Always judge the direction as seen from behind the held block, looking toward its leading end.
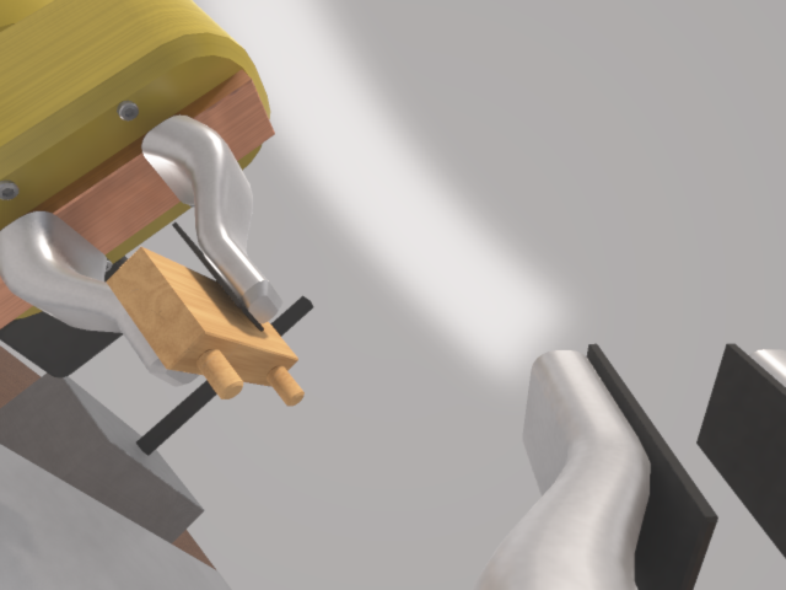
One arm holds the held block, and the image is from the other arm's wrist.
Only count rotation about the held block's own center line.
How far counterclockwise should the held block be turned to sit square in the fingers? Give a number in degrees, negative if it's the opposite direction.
14
